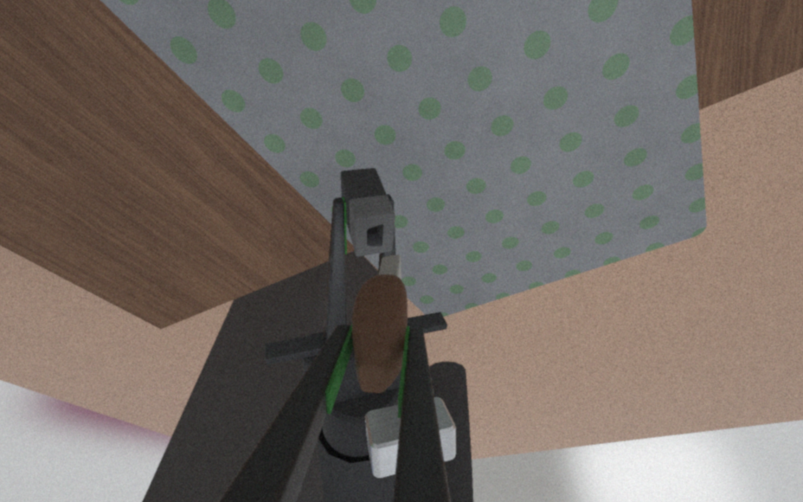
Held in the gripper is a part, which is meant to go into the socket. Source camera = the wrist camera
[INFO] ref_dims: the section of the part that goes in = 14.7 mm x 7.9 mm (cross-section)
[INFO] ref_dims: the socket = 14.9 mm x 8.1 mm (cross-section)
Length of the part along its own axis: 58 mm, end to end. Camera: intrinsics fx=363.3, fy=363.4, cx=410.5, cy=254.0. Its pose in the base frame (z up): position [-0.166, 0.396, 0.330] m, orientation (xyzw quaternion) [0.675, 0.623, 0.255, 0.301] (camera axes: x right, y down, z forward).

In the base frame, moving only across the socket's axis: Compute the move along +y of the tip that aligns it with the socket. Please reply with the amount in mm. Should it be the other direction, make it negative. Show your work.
Move right ≈ -2.4 mm, along [-0.09, 0.94, -0.32]
Move farther from the camera ≈ 6.9 mm, along [0.99, 0.06, -0.10]
y: -2.4 × 0.94 + 6.9 × 0.06 = -1.8 mm
Final answer: -1.8
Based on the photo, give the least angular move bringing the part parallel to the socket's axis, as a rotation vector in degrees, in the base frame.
[-19, 18, -5]
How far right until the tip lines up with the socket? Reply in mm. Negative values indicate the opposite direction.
-2.4
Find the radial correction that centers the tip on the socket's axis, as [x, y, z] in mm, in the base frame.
[7.1, -1.8, 0.1]
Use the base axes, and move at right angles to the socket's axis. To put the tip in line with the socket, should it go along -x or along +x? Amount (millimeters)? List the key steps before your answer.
Move right ≈ -2.4 mm, along [-0.09, 0.94, -0.32]
Move farther from the camera ≈ 6.9 mm, along [0.99, 0.06, -0.10]
x: -2.4 × -0.09 + 6.9 × 0.99 = 7.0 mm
Final answer: 7.0 mm +x
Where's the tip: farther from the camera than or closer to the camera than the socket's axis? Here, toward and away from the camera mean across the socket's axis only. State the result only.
closer
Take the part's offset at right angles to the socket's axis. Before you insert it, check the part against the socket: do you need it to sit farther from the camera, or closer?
Farther
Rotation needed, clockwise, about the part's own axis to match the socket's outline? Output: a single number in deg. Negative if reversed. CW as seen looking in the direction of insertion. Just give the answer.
3
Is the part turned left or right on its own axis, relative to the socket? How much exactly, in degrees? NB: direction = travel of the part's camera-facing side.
3° left
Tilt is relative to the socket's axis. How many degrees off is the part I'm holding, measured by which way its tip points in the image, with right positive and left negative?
16°
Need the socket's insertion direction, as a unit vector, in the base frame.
[-0.07, -0.32, -0.94]
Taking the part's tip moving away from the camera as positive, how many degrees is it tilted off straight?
21°
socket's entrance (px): (375, 236)
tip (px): (391, 268)
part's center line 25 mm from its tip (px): (385, 306)
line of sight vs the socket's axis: 47°
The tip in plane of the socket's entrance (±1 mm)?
no
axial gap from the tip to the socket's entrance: 27.2 mm
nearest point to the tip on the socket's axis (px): (389, 279)
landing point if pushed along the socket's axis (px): (376, 225)
